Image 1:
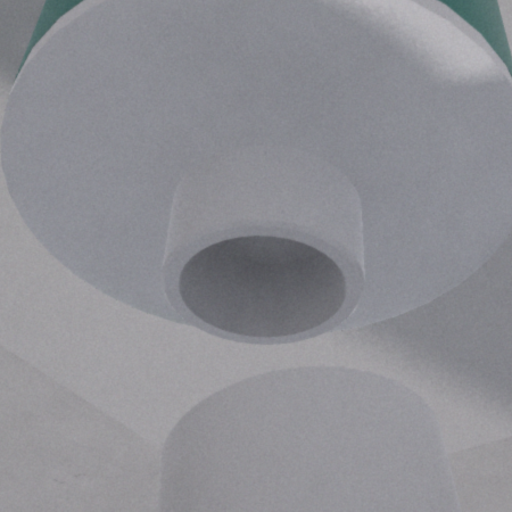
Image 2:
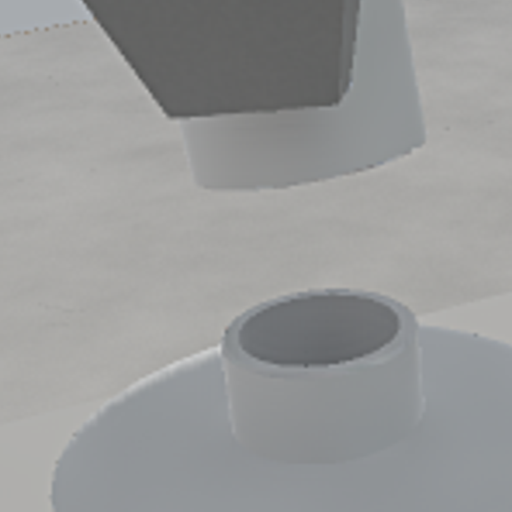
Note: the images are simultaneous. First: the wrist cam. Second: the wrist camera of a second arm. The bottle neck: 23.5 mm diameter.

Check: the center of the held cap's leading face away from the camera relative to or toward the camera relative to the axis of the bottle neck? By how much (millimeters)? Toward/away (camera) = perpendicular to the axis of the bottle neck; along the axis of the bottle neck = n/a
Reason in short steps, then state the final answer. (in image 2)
Image 2: leading end at (311, 158), bottle neck at (319, 328)
Image 1: leading end at (302, 456), bottle neck at (262, 289)
Let g be the gap along the axis, d the offset away from image 2's camera, and s the offset to the right in image 2
s ≈ 1.0 mm
In image 2 it looks 19.9 mm out along the axis: 0.9 g + 0.44 d = 19.9
In image 1 it looks 4.8 mm across the axis (right is positive): 0.95 d + 0.3 s = 4.8
Solving: g = 19.8 mm, d = 4.7 mm
Answer: away, 4.7 mm
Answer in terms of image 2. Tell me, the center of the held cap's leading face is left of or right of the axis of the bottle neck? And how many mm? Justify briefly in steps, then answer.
Leading end at (311, 158), bottle neck at (319, 328)
Gap along the axis ≈ 19.9 mm
Pushed straight on, it lands at (326, 311)
Its miss has a component of 8.6 px right
Scale that way ≈ 8.35 px/mm
Offset = 8.6 / 8.35 = 1.0 mm
Answer: right, 1.0 mm
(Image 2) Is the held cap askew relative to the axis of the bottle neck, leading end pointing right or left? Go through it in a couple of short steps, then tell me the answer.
Leading end at (311, 158)
10 mm back along its center line: (293, 74)
If it were straight, that would be at (302, 75)
The difference has a component of 8.9 px left
At about 8.88 px/mm, that's 8.9 / 8.88 = 1.0 mm
Its tail end leans asin(1.0 / 10) = 6° that way, so its leading end points right
Answer: right
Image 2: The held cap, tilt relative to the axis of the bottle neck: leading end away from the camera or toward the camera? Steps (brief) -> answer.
If it were straight, the held cap would be seen about 71° from end-on
It's seen about 79° from end-on
Its tail end leans 79 - 71 = 8° away from the camera, so its leading end points toward the camera
Answer: toward
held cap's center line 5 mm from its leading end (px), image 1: (307, 504)
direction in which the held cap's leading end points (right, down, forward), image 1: [-0.11, -0.56, 0.82]
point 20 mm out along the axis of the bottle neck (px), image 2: (303, 171)
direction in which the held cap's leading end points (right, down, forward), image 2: [0.16, 0.94, 0.29]
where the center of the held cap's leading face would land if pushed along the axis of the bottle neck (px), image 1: (304, 289)
